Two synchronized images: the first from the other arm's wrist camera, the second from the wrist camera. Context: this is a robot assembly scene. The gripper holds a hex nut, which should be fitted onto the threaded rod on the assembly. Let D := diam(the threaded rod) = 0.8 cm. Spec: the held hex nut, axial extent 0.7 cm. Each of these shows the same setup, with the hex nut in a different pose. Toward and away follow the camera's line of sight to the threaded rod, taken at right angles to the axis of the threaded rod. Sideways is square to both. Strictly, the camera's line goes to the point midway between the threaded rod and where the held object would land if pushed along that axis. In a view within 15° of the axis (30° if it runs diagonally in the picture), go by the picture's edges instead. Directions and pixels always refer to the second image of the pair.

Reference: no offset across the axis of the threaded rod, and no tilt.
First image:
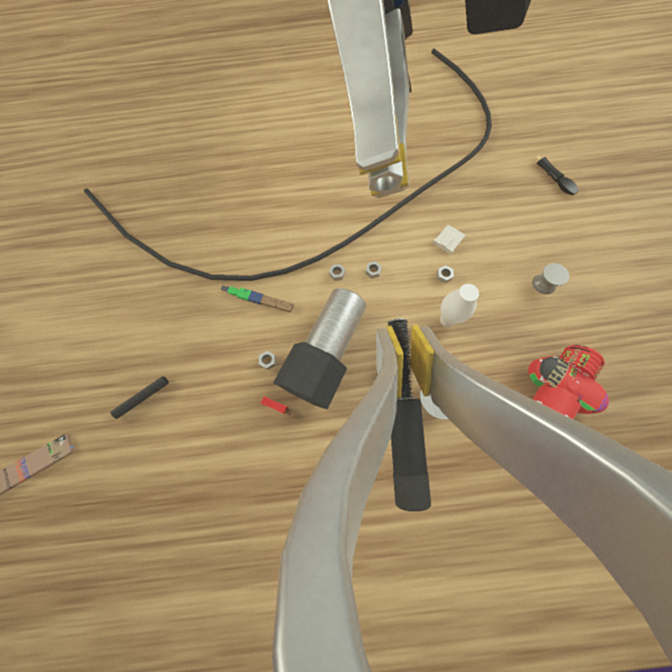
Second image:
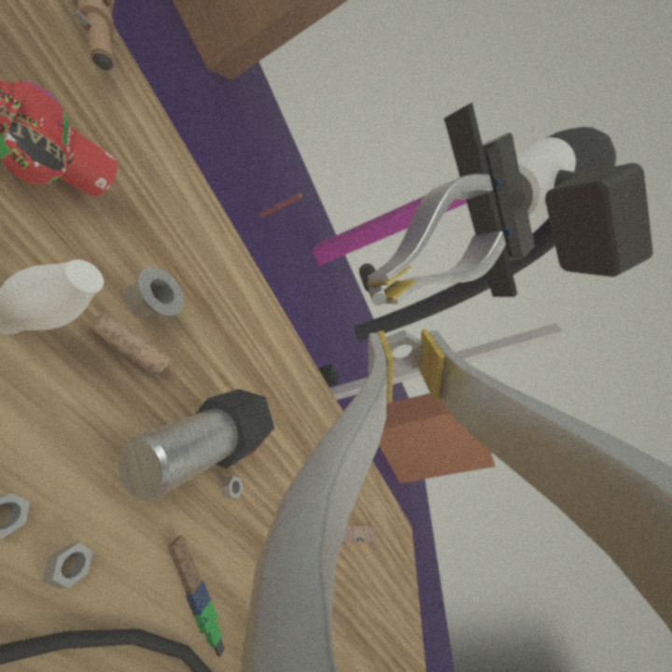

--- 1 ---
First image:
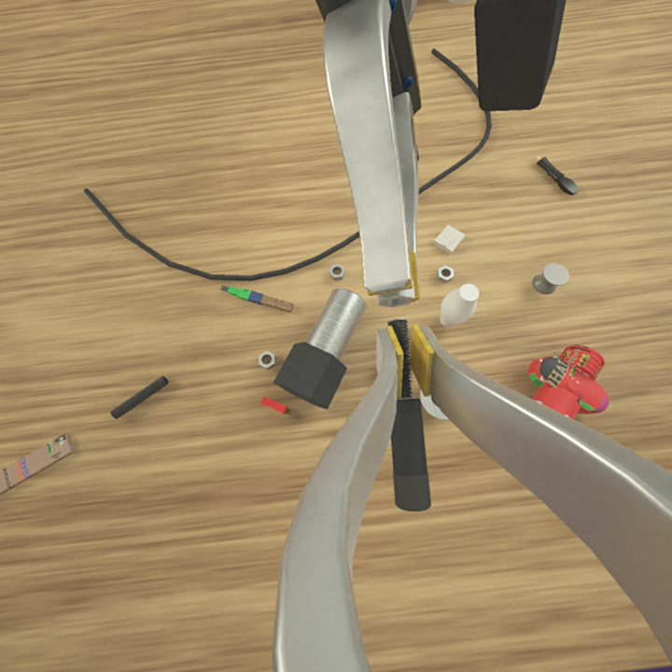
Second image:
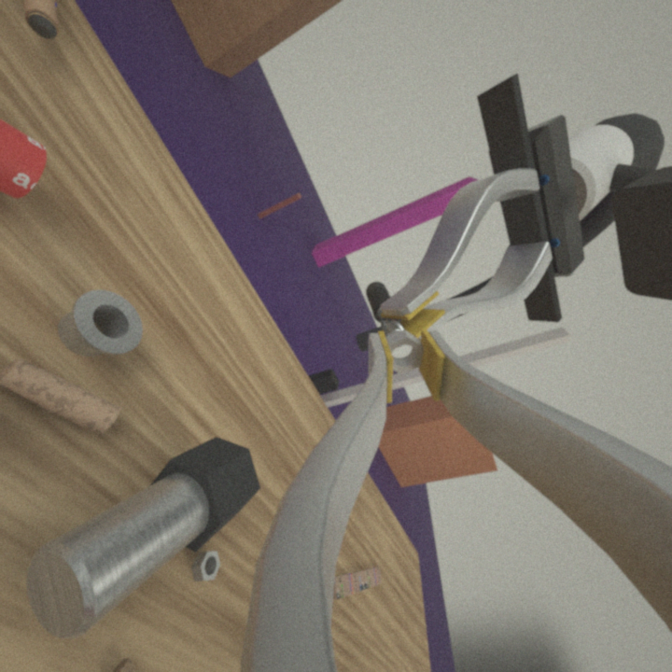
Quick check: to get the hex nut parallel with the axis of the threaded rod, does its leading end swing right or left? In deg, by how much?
0°
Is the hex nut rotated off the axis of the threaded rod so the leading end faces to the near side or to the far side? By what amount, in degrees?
0°
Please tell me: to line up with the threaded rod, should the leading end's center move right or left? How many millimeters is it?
0 mm
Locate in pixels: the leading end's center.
[400, 347]
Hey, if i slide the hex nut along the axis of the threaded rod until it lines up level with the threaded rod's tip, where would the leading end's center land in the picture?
[396, 339]

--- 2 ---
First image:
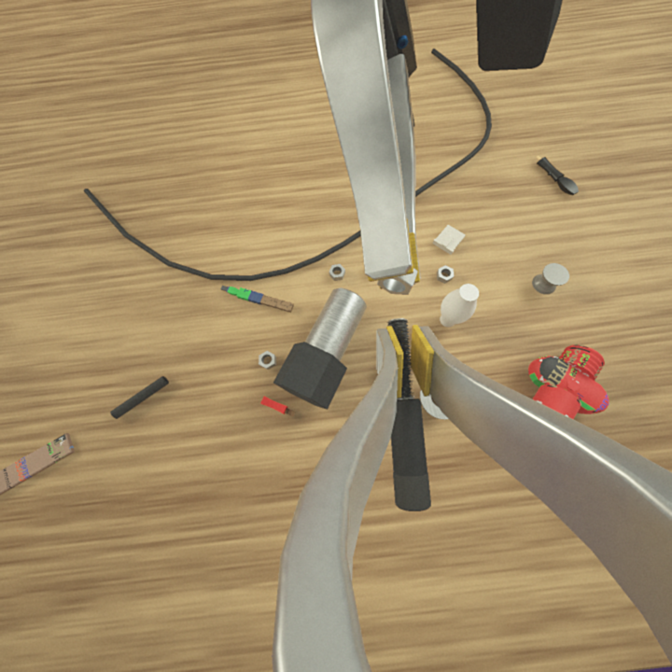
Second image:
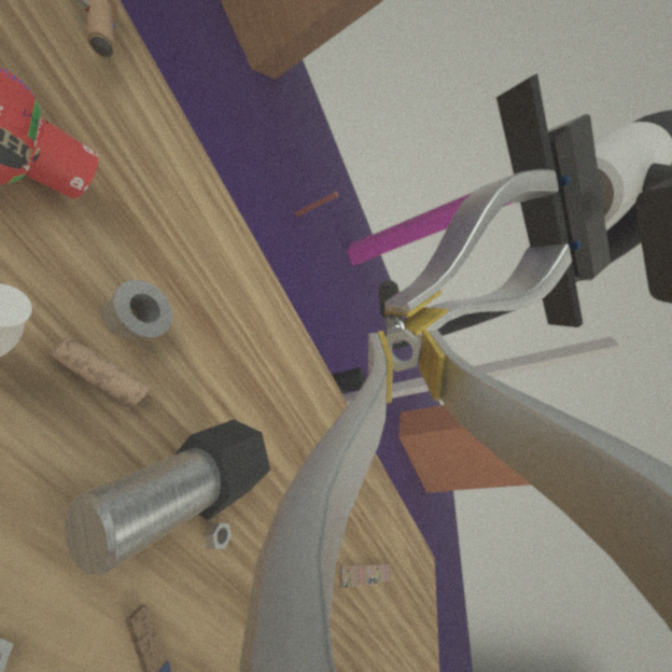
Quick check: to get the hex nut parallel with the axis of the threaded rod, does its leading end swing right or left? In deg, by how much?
12° left
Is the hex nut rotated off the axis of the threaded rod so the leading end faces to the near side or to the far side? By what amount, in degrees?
21° to the far side
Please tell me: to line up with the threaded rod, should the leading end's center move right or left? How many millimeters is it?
2 mm left
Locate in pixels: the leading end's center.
[403, 348]
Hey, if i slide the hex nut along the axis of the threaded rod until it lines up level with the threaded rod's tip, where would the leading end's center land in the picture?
[400, 334]

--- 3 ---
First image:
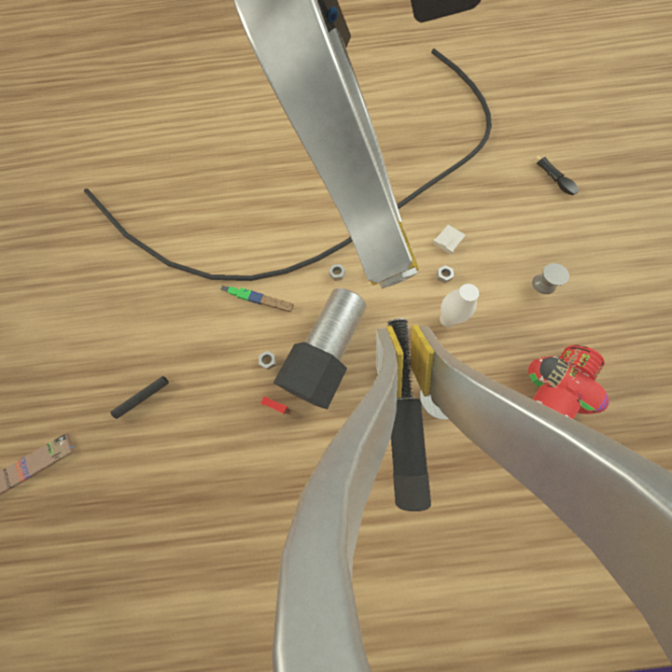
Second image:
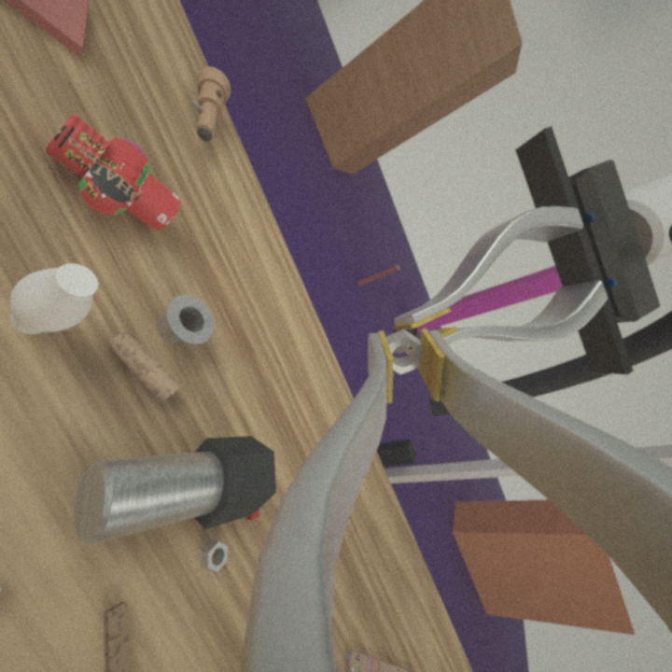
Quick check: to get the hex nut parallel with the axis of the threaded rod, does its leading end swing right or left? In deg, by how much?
17° right
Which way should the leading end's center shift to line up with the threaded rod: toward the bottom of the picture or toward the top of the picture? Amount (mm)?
2 mm down
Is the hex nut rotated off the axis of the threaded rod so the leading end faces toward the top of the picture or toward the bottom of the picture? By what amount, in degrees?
12° up
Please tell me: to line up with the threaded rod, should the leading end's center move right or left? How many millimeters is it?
2 mm left
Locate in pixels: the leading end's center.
[400, 347]
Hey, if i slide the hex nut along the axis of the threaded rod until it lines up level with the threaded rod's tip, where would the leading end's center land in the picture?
[403, 339]

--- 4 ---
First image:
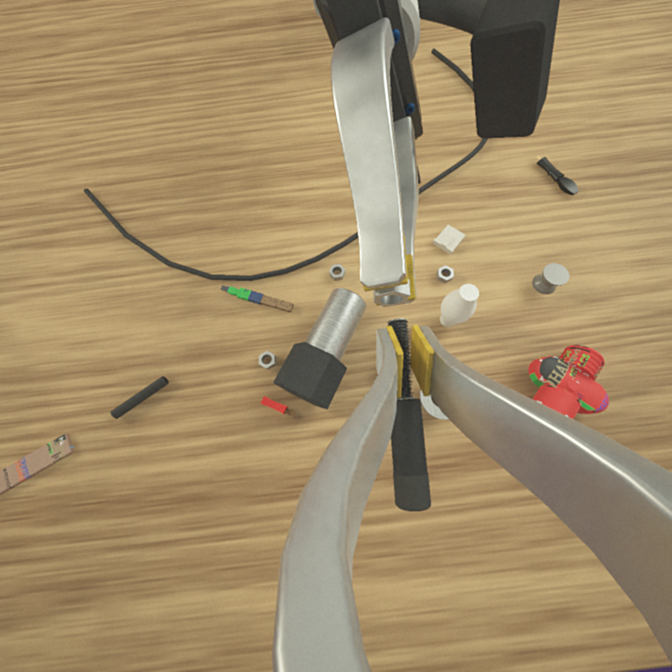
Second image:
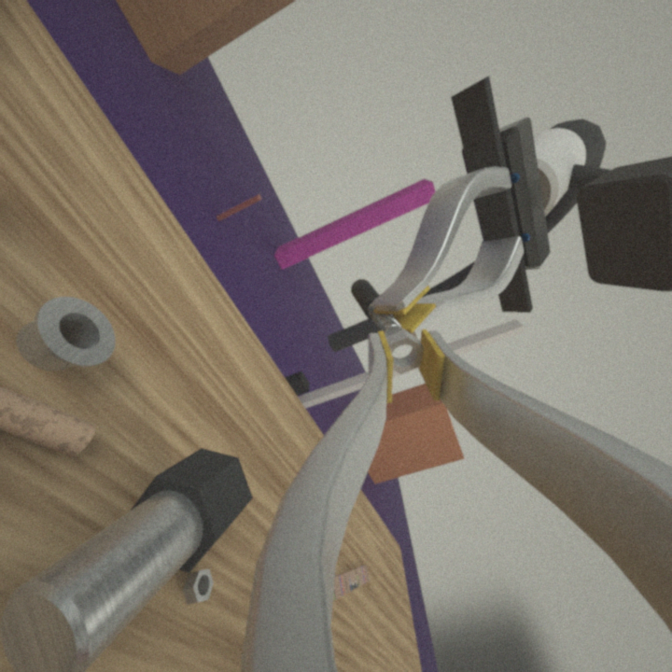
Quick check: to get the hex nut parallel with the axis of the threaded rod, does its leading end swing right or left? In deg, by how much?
6° left
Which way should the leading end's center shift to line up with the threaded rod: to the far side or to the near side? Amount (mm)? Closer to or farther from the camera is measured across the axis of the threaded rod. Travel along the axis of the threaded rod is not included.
1 mm to the near side
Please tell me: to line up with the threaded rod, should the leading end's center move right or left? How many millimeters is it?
1 mm right
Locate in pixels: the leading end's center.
[400, 347]
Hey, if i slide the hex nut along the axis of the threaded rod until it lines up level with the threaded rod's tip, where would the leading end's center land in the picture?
[393, 337]
